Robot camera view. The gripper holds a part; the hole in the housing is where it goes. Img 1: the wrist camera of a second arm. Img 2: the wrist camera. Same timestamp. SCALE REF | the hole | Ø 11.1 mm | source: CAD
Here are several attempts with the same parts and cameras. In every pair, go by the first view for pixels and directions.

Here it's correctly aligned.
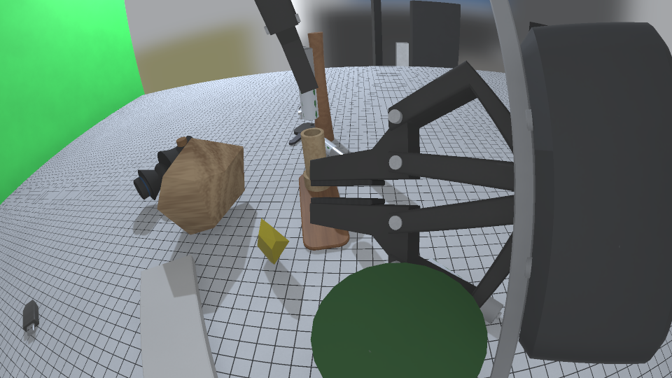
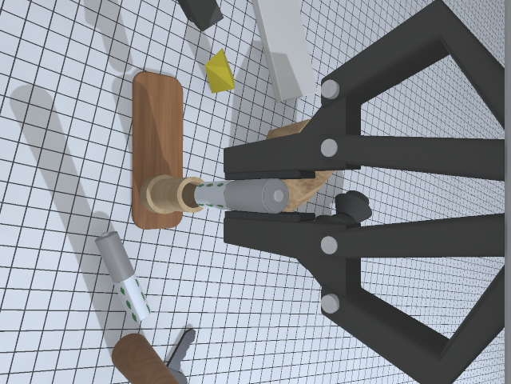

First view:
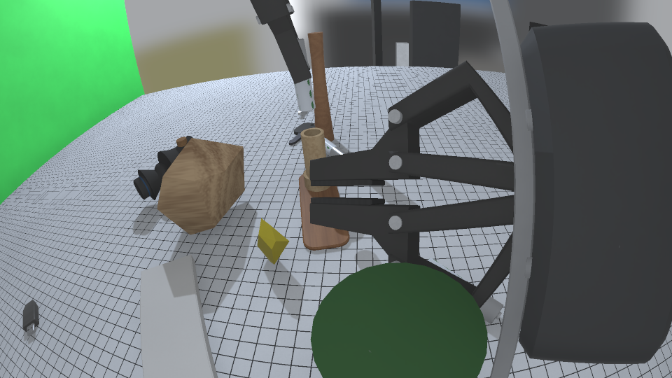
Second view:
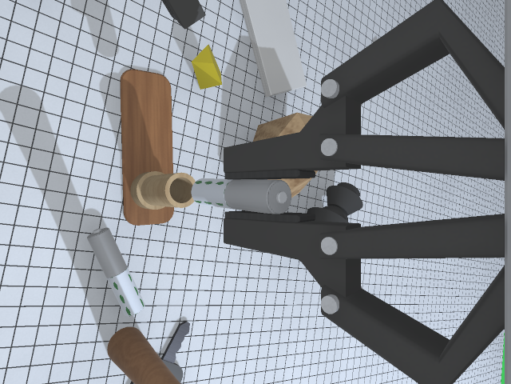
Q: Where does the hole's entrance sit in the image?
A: [312, 132]
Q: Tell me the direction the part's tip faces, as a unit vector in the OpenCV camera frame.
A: [0.13, 0.83, 0.55]

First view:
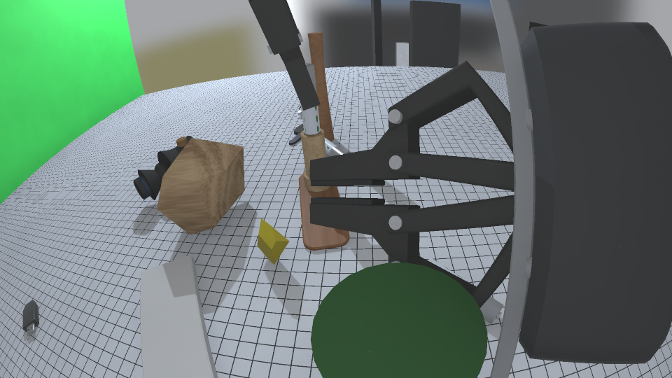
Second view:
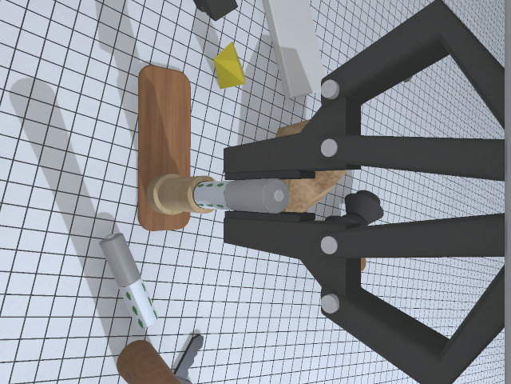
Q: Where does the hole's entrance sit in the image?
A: [312, 132]
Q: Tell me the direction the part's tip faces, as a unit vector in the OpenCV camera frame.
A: [0.06, 0.81, 0.58]

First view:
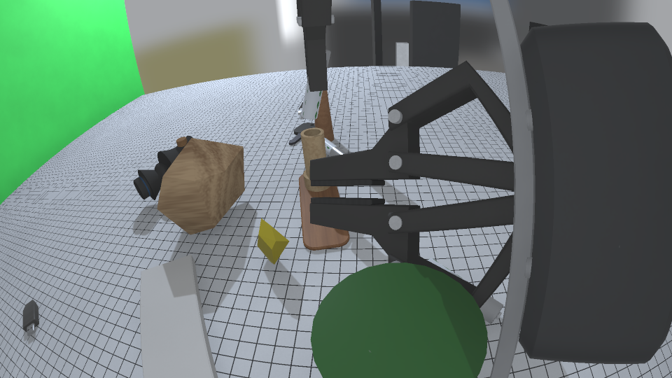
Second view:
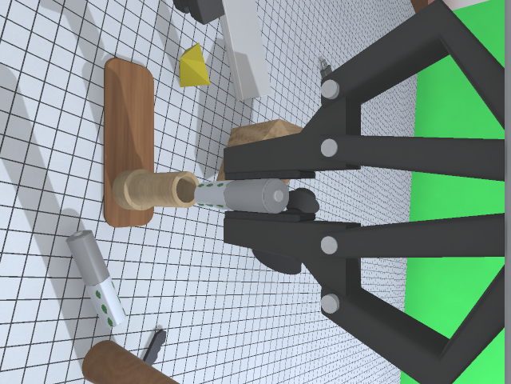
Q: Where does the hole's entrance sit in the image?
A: [312, 132]
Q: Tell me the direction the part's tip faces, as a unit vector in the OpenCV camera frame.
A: [-0.21, 0.82, 0.53]

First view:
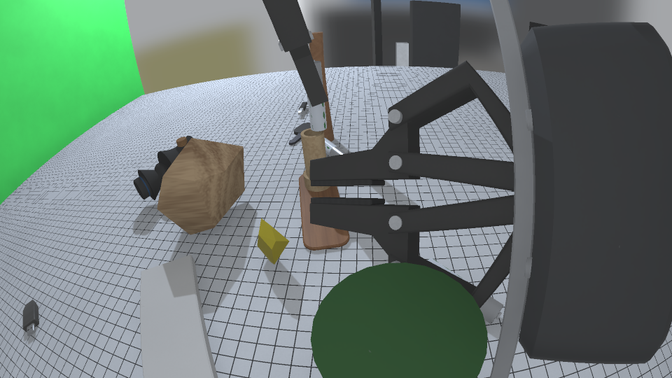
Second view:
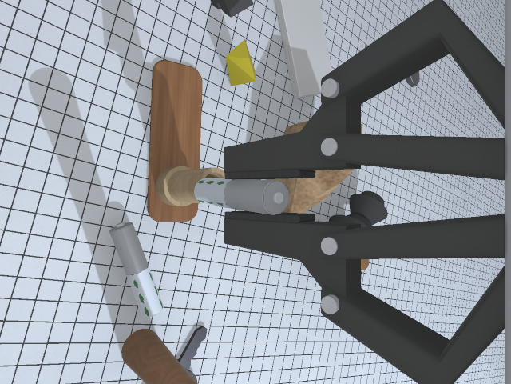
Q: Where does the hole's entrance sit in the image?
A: [312, 132]
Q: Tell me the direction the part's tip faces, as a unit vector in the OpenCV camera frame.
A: [0.07, 0.83, 0.55]

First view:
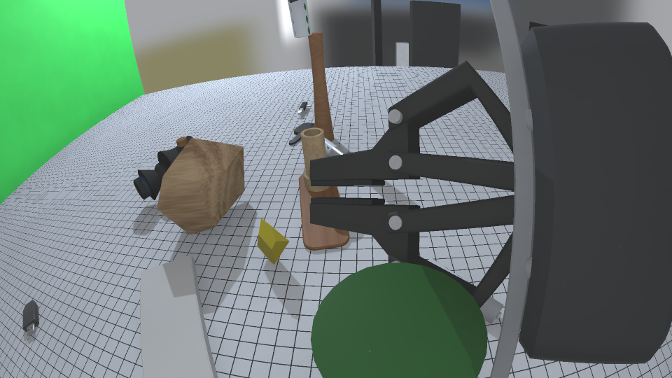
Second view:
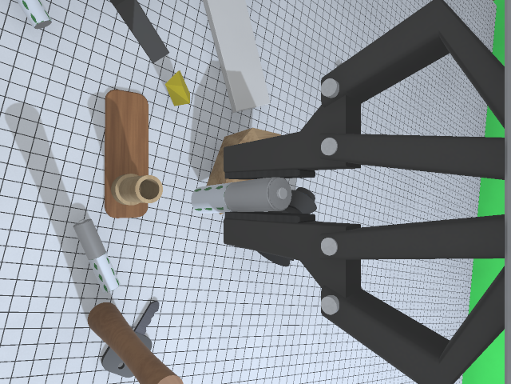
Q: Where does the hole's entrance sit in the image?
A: [312, 132]
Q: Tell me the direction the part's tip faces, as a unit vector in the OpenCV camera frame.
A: [0.13, 0.77, 0.63]
